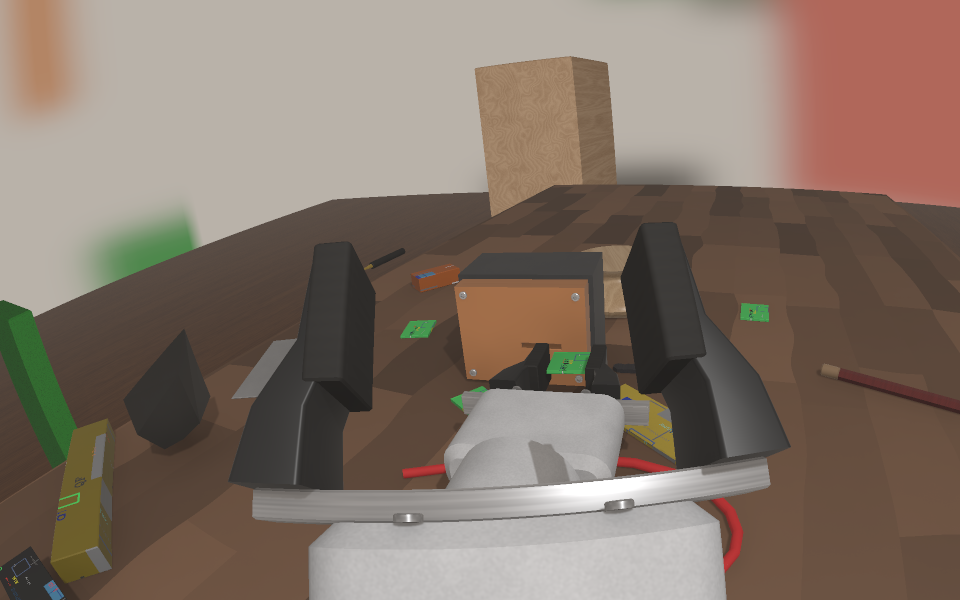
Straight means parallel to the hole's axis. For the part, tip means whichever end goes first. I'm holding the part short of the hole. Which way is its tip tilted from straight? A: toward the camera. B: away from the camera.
B
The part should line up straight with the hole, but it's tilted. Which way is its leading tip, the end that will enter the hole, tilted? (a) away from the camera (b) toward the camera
a
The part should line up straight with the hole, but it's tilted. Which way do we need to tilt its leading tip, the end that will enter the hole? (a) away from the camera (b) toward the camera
b
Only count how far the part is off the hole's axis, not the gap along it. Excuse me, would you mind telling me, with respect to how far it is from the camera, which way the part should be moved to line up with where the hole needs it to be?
Farther from the camera
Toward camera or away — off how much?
8.2 mm toward the camera.
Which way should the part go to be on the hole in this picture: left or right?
left
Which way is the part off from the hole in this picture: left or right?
right
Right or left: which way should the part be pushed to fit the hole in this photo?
It should be pushed to the left.
